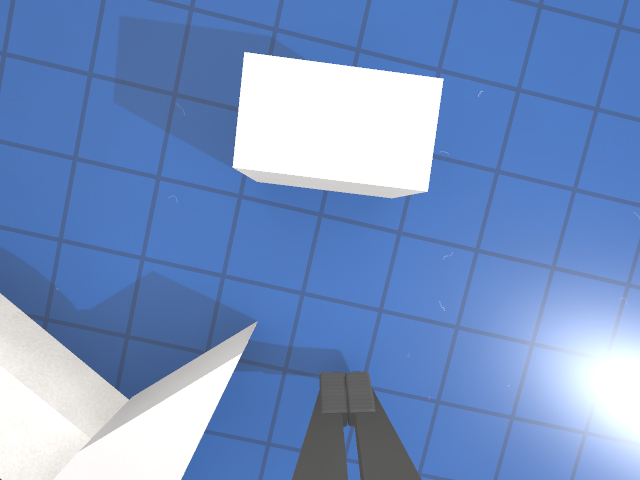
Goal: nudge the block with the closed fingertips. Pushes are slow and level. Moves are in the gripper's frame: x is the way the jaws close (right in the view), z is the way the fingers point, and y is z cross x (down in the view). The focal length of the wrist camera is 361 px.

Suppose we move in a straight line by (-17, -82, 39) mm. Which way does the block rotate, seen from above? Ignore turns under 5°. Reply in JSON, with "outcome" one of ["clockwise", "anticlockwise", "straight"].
{"outcome": "clockwise"}
